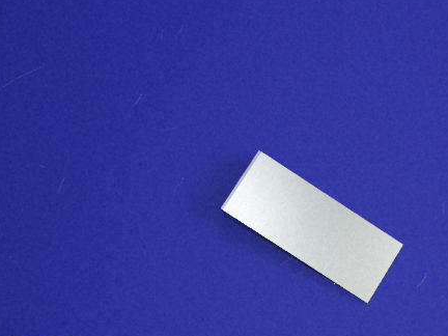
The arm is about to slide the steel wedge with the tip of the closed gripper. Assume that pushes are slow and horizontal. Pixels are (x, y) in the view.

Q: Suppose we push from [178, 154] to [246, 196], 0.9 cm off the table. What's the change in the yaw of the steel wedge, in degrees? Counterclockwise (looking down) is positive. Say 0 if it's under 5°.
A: 0
